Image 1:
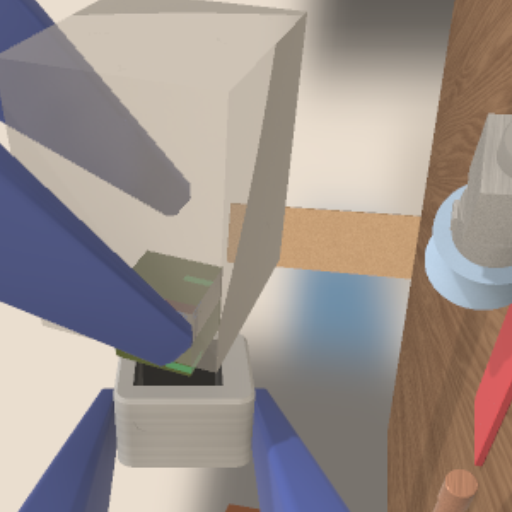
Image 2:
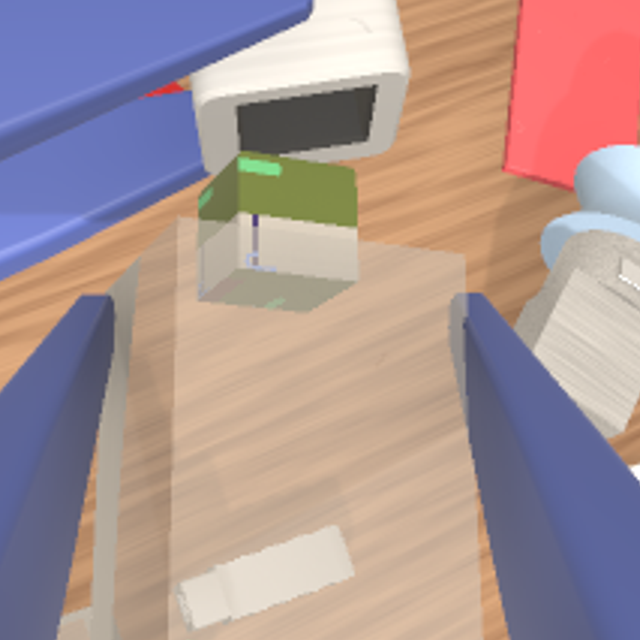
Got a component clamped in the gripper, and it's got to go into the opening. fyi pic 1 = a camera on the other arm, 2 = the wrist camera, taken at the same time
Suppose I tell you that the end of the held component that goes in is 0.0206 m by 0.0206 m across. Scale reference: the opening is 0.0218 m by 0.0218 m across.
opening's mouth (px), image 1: (178, 361)
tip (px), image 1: (169, 343)
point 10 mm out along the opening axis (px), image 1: (178, 330)
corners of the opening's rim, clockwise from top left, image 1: (141, 341), (216, 341), (219, 383), (137, 383)
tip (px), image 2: (275, 179)
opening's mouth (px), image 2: (305, 124)
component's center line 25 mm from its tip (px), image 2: (275, 322)
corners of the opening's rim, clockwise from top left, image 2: (241, 107), (371, 88), (363, 140), (245, 157)
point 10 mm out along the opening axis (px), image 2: (315, 177)
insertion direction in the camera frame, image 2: [-0.16, -0.95, 0.28]
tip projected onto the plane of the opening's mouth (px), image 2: (266, 124)
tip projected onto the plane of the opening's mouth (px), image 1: (169, 375)
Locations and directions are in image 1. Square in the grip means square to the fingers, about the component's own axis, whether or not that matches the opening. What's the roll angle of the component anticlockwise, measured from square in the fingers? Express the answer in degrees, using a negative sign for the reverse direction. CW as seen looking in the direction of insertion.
-22
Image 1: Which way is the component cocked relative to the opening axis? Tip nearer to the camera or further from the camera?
further
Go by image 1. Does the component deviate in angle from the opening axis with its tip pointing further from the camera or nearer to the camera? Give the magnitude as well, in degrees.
9° further
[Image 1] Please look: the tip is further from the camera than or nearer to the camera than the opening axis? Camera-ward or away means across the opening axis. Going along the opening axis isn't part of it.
nearer
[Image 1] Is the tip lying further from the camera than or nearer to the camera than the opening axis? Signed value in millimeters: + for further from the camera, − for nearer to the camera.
-6.9
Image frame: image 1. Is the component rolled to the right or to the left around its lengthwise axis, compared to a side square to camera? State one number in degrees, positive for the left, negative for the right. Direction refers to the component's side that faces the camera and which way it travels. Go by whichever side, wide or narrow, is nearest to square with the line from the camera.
24
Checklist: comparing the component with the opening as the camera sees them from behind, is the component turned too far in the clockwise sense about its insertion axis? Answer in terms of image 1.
Yes
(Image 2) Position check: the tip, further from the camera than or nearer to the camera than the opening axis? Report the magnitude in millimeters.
2.8 mm nearer
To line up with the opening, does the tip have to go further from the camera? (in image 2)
yes
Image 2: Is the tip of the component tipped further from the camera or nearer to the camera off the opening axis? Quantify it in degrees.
1° further
